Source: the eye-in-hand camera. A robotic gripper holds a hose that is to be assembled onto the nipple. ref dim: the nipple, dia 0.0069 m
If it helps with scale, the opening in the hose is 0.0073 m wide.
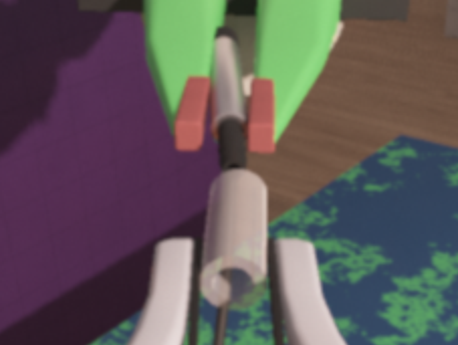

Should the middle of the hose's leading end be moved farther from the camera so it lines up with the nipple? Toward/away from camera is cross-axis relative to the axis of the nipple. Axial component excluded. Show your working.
Leading end at (238, 193), nipple at (233, 170)
Gap along the axis ≈ 17.5 mm
Pushed straight on, it lands at (234, 155)
Its miss has a component of 14.8 px closer to the camera
Scale that way ≈ 3.86 px/mm
Offset = 14.8 / 3.86 = 3.8 mm
Answer: Yes
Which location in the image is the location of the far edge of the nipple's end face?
(234, 180)
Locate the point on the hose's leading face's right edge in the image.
(266, 191)
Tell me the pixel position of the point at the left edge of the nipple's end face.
(222, 171)
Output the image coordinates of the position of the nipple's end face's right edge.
(245, 169)
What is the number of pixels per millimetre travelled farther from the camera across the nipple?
3.8
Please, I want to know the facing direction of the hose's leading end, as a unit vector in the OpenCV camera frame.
[0.04, -0.53, 0.85]
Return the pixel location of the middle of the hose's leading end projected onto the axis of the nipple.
(237, 209)
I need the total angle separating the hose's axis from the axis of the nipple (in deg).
5
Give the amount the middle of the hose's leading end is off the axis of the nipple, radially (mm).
3.9
